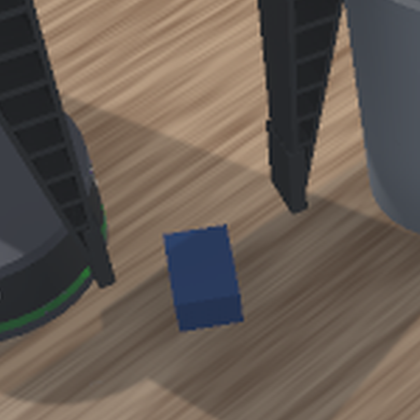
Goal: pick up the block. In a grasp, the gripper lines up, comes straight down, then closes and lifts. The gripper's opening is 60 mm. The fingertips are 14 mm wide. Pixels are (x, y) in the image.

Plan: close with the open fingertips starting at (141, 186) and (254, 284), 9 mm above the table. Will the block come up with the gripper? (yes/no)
no
